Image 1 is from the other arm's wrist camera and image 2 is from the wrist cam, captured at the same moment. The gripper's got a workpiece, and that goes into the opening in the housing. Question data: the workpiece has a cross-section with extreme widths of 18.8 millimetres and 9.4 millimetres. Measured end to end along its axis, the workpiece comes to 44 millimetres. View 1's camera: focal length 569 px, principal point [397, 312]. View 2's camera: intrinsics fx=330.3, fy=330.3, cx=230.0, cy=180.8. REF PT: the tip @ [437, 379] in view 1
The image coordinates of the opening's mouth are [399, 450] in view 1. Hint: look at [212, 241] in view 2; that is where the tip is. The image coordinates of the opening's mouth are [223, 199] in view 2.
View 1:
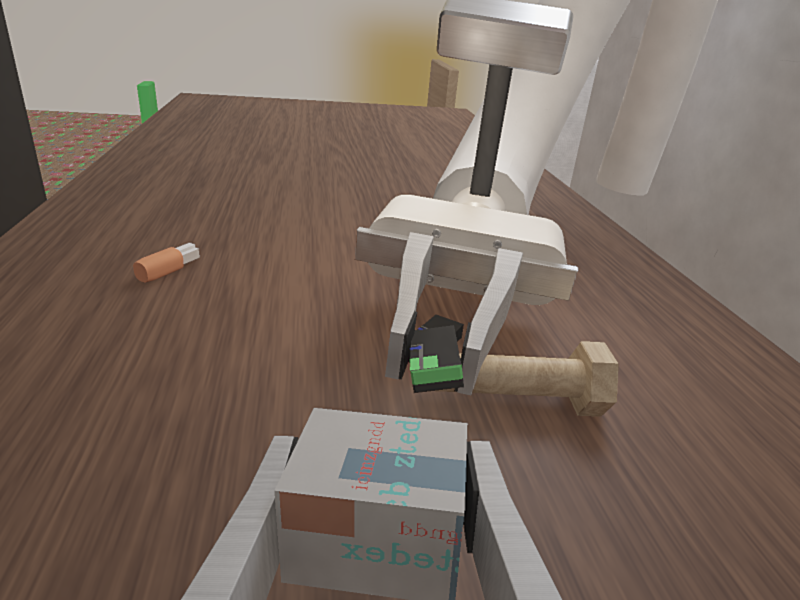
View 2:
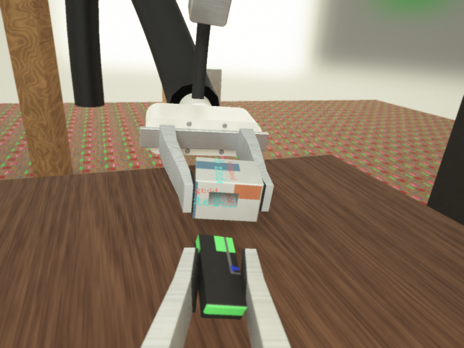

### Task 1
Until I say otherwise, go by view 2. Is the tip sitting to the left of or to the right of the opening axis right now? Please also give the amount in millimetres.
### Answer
Left, 8.3 mm
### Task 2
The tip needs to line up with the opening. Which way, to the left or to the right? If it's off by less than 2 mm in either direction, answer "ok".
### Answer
Right
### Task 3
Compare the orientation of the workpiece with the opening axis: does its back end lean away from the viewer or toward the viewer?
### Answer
Away
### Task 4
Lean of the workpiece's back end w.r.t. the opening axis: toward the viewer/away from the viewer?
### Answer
Away
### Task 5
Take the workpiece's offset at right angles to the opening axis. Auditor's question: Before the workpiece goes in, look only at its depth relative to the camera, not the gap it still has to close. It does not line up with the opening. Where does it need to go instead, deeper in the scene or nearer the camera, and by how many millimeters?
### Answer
Deeper in the scene, 1.0 mm
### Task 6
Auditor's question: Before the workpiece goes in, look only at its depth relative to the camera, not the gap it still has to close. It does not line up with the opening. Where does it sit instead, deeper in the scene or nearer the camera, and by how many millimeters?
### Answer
Nearer the camera, 1.0 mm
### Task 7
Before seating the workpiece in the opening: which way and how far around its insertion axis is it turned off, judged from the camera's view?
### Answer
clockwise 11°
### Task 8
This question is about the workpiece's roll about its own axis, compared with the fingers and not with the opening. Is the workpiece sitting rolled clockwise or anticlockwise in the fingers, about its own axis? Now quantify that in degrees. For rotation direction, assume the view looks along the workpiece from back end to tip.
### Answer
Clockwise, 17°
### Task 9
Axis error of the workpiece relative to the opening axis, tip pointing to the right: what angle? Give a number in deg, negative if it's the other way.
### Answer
-4
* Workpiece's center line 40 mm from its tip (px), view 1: [434, 340]
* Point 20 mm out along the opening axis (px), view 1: [407, 412]
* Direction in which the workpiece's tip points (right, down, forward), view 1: [-0.03, 0.31, -0.95]
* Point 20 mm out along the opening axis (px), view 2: [225, 216]
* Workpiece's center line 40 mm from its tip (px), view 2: [223, 305]
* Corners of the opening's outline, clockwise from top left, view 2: [209, 191], [238, 193], [236, 206], [207, 204]
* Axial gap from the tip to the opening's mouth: 43.7 mm
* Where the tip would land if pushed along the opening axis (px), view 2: [210, 198]
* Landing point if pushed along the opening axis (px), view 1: [427, 454]
